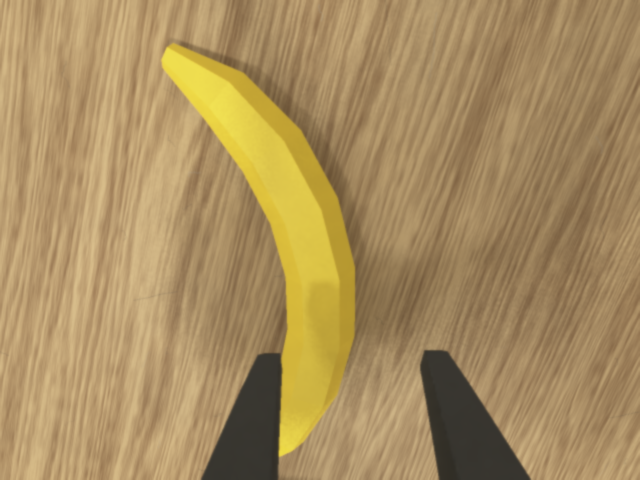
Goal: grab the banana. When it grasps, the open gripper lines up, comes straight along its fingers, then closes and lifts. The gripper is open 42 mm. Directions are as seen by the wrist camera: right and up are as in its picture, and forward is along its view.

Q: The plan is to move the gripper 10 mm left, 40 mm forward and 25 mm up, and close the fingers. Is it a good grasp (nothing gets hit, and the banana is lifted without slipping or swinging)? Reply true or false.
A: true
